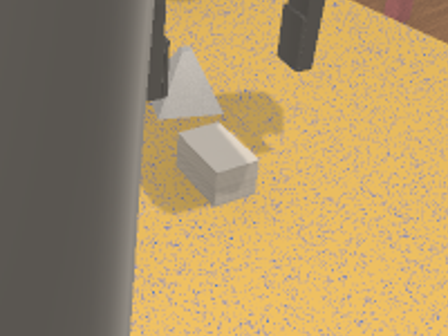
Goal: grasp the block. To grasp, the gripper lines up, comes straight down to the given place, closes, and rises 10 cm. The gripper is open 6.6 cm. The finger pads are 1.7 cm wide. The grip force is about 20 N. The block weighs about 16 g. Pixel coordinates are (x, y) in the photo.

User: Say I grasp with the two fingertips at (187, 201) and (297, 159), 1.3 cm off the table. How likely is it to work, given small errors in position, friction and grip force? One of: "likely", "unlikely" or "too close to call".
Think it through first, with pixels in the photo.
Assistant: Way in: clear.
The fingers overlap it by 0.7 cm from their tips.
Width at the pads: 2.3 cm
Once gripped, the pads press on it head-on.
Weight: about 16 g
Center of mass: (216, 163), 1.7 cm horizontally from the middle of where it's gripped
The pads can hold that.
Answer: likely
